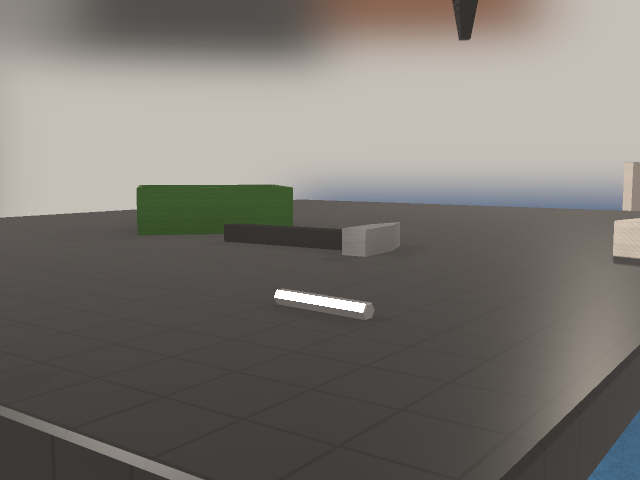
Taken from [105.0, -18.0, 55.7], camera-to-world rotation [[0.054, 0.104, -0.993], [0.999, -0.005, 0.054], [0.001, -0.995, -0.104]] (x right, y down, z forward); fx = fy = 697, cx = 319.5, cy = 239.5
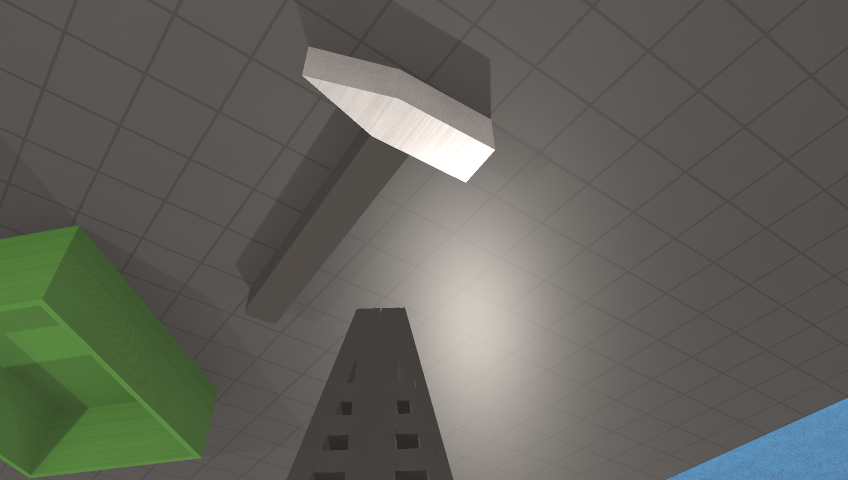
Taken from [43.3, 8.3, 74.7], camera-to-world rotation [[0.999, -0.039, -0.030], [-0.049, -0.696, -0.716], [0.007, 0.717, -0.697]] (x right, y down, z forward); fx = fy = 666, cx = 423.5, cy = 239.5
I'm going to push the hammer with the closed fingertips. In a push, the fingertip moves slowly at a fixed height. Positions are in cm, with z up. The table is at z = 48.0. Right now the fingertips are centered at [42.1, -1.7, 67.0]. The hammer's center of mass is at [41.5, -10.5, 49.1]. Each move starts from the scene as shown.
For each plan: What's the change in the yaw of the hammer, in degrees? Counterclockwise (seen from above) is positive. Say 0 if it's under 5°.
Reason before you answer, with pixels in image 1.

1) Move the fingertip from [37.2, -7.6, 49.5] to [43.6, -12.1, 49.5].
Center of mass: [364, 238]
Path: [389, 230] to [349, 237]
Looking along the push, its line passes 0.1 cm right of the center of mass.
The fingertip meets that side 74° from head-on, so it slides along it, and the force ends up right of the center of mass.
That turns it counterclockwise.
Answer: 19

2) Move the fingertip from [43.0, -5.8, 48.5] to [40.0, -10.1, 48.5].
Center of mass: [364, 238]
Path: [418, 246] to [366, 243]
Looking along the push, its line passes 1.5 cm right of the center of mass.
Pushing on the right turns it counterclockwise.
Answer: 38

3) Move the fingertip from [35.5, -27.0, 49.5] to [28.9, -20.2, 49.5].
Center of mass: [364, 238]
Path: [192, 229] to [262, 223]
Looking along the push, its line passes 15.9 cm left of the center of mass.
Pushing on the left turns it clockwise.
Answer: -20
